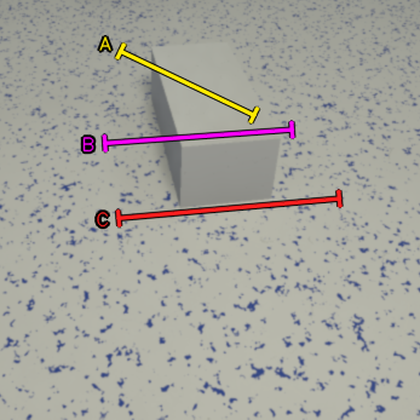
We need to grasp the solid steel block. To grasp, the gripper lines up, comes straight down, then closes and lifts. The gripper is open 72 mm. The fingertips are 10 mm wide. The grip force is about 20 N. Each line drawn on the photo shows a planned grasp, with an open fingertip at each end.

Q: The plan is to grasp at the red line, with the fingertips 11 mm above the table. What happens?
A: The fingers miss it, and close on air.
